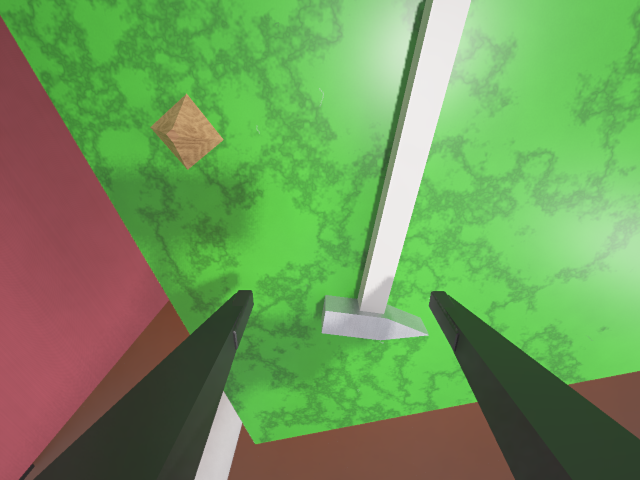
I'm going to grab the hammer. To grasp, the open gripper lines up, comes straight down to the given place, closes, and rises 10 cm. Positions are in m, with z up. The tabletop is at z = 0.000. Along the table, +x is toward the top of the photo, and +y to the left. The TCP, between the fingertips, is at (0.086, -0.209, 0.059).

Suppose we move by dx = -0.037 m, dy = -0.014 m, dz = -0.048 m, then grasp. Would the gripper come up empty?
No.
